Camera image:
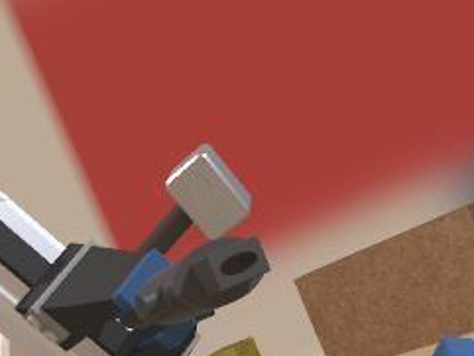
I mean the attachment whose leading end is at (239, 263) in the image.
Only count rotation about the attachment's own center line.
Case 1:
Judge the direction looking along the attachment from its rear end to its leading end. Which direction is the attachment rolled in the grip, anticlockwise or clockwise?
Anticlockwise
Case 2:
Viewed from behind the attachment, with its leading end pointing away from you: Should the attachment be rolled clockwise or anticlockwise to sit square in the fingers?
Clockwise
